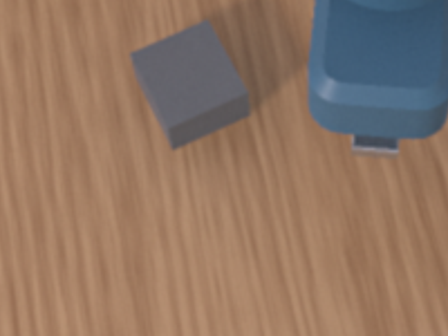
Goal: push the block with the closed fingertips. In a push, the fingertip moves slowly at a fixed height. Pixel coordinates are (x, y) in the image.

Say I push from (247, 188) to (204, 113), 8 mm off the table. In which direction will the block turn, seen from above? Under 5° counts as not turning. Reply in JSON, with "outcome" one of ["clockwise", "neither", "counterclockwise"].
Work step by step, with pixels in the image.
In the image, it goes mostly up.
The center of mass is at (190, 84).
The push's line passes through the center of mass.
Pushing up, through the center of mass, slides it with almost no turn.
Answer: {"outcome": "neither"}
